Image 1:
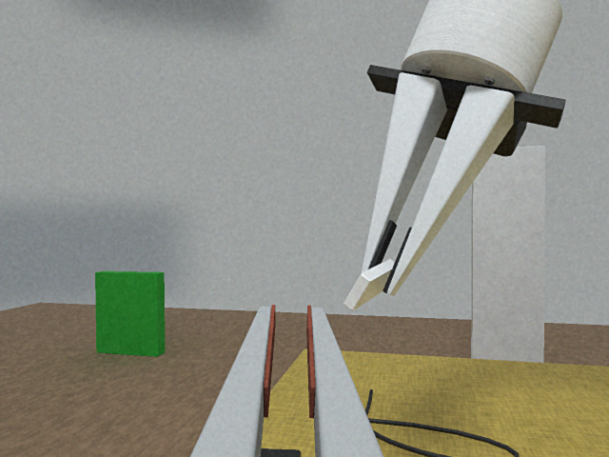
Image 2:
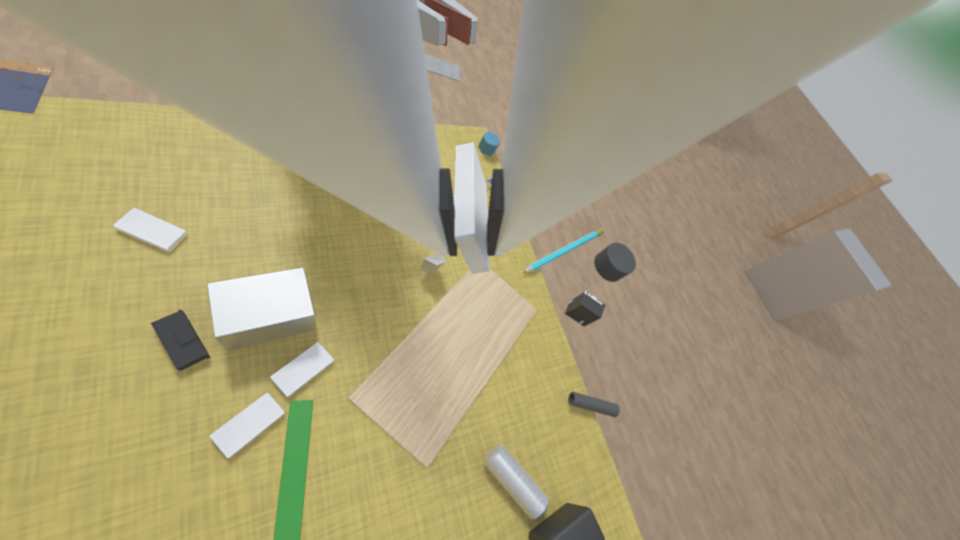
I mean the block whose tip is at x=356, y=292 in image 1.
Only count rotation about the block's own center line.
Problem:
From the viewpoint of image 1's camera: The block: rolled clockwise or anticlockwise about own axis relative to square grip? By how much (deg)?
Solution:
Clockwise, 14°
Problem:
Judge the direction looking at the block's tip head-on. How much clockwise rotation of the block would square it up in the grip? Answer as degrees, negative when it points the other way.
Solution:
-14
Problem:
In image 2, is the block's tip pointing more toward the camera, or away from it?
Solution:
Away
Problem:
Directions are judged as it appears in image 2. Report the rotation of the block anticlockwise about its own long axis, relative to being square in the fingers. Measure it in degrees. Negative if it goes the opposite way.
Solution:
14
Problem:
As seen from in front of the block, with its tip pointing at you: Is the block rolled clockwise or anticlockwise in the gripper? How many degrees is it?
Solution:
Clockwise, 14°
